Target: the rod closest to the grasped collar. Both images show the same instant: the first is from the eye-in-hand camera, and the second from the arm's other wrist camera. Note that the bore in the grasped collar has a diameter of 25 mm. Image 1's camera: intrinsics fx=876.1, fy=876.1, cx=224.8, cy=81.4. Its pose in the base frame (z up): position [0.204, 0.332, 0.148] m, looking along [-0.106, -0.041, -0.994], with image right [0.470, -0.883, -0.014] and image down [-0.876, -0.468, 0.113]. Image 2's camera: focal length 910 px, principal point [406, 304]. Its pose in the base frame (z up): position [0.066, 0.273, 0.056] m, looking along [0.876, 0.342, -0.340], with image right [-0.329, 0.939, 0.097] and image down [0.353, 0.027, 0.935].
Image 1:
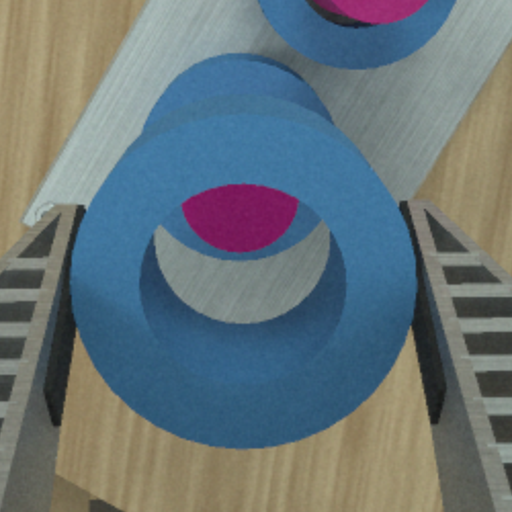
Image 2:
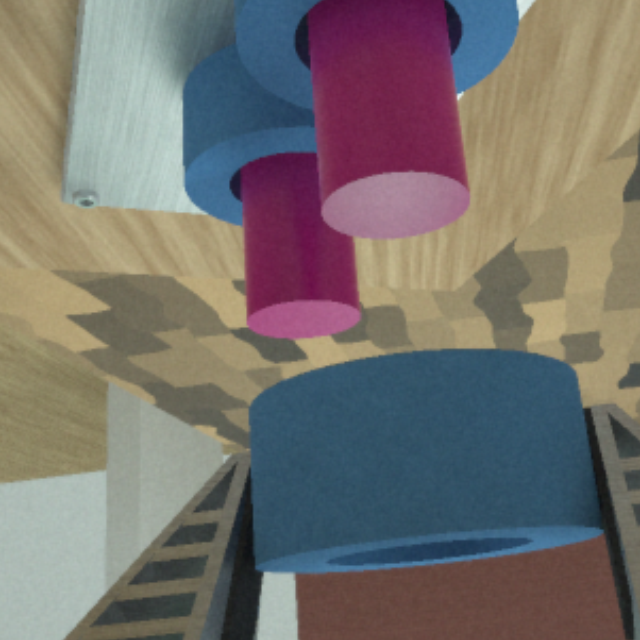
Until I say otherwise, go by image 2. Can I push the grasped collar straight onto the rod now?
Yes. It's lined up and straight, so push it straight on.
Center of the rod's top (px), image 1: [239, 194]
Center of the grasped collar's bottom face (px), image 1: [242, 239]
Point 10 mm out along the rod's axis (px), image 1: [239, 209]
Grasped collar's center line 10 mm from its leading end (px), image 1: [242, 261]
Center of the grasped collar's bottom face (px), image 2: [413, 398]
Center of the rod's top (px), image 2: [396, 207]
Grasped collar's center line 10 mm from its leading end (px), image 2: [421, 476]
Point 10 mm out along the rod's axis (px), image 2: [403, 275]
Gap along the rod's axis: 27 mm
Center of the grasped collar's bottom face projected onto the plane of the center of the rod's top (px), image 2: [394, 208]
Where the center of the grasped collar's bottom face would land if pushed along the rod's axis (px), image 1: [241, 193]
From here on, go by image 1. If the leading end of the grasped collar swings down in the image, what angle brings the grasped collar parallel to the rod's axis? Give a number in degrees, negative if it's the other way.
0
